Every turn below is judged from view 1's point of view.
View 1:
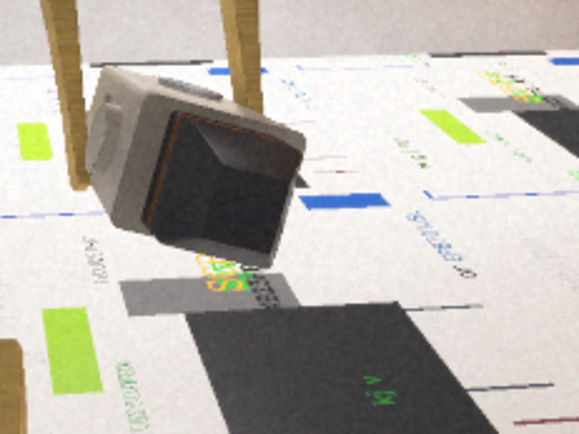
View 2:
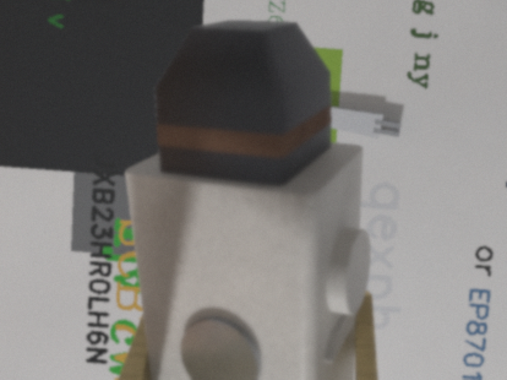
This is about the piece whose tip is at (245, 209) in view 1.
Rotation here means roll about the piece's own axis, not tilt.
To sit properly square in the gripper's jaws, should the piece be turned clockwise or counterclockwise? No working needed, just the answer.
counterclockwise
